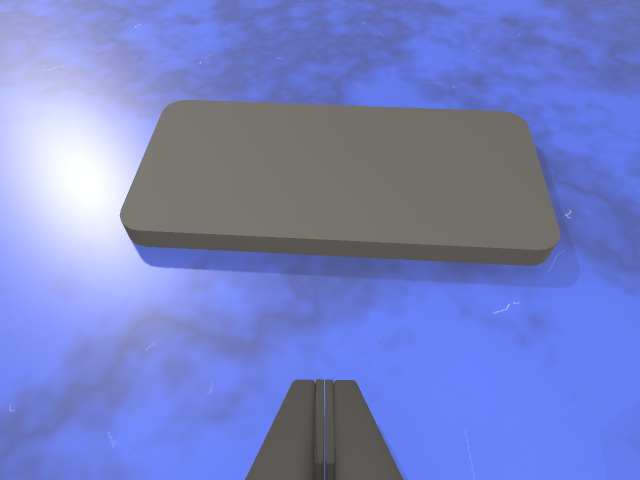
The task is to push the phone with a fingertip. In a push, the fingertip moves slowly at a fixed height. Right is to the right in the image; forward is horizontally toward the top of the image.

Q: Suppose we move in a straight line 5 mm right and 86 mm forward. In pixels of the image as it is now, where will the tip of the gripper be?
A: (337, 162)

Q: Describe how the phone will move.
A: It slides along with almost no turn.

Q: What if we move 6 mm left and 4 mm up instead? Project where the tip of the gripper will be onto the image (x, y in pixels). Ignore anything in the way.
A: (299, 390)

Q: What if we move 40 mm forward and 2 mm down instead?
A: (323, 272)
